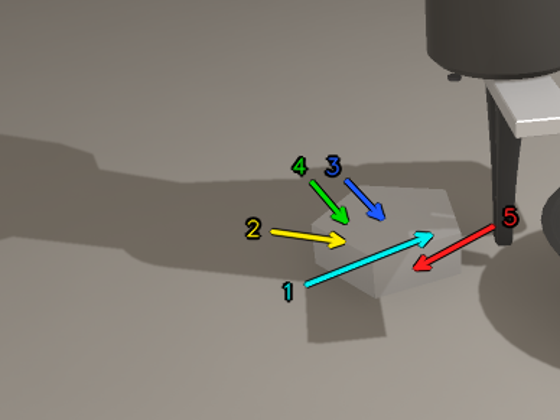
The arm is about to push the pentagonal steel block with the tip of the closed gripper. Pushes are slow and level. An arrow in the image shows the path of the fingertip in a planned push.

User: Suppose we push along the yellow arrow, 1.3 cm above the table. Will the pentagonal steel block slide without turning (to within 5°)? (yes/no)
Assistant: no
